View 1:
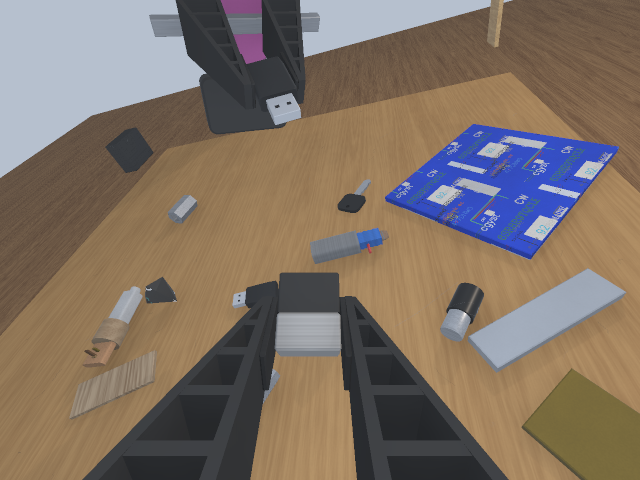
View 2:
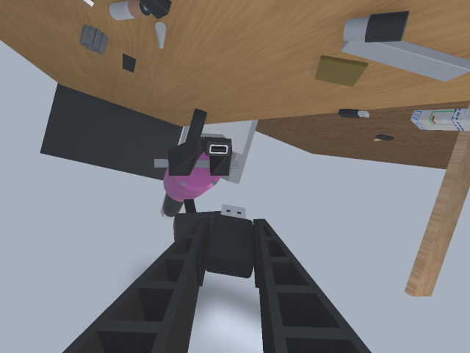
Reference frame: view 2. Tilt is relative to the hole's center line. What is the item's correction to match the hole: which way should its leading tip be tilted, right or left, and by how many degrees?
Left, 20 degrees
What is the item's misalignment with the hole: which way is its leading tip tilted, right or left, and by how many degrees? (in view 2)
Right, 20 degrees
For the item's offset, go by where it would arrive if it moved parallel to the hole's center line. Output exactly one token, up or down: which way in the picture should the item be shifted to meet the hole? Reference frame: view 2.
up
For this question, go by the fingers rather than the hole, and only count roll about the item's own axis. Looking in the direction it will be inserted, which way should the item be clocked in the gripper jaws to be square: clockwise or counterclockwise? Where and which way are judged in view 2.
Counterclockwise
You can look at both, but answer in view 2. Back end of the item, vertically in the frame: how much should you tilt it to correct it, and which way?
3°, down
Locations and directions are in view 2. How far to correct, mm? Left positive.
-11.5 mm
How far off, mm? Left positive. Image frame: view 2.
11.5 mm
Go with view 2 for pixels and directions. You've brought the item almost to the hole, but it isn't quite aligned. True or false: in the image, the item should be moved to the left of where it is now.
False
